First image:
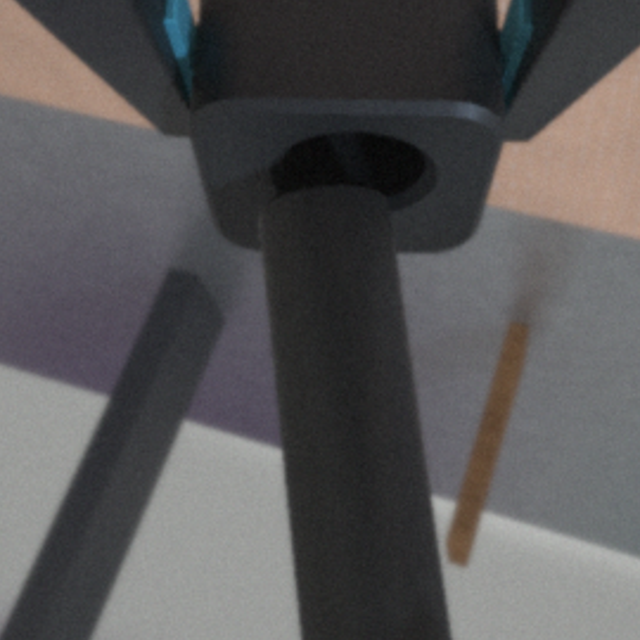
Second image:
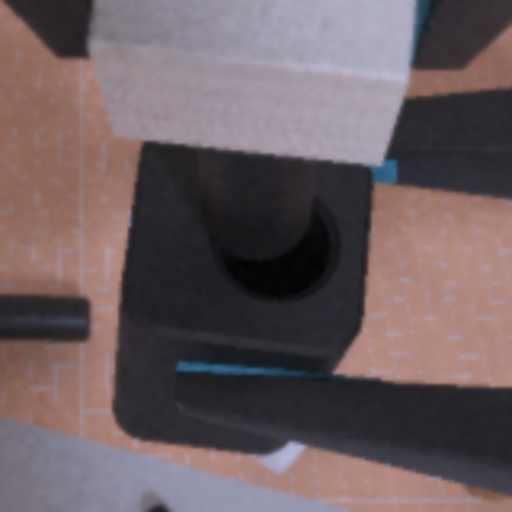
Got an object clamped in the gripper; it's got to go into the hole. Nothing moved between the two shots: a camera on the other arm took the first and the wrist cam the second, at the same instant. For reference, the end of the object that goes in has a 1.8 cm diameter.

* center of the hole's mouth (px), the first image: [353, 177]
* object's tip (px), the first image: [322, 199]
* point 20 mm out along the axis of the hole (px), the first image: [352, 316]
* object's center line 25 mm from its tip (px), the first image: [344, 377]
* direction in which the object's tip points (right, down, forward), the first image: [-0.12, -0.95, 0.28]
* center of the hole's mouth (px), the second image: [276, 240]
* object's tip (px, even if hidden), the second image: [257, 211]
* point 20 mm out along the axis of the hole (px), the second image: [294, 191]
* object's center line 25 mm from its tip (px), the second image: [258, 163]
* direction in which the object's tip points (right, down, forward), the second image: [-0.04, 0.21, 0.98]
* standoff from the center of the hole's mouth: 1.3 mm
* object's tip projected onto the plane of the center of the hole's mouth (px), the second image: [256, 214]
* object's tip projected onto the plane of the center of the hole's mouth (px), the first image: [322, 191]
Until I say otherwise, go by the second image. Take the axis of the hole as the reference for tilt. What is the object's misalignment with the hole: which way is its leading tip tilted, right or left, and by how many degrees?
Right, 4.2 degrees
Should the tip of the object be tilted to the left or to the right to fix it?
The tip should be tilted to the left.
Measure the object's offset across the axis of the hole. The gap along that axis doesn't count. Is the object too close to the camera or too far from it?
Too far
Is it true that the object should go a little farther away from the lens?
No
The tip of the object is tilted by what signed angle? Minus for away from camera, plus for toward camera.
-8.7°
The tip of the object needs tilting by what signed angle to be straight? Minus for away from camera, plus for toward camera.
+8.7°
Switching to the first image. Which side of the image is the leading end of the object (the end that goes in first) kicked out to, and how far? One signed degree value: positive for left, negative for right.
7.7°
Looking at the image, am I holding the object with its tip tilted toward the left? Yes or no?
Yes
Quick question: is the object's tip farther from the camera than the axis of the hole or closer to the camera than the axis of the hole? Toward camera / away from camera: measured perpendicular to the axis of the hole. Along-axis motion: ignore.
farther
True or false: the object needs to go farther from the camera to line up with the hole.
False
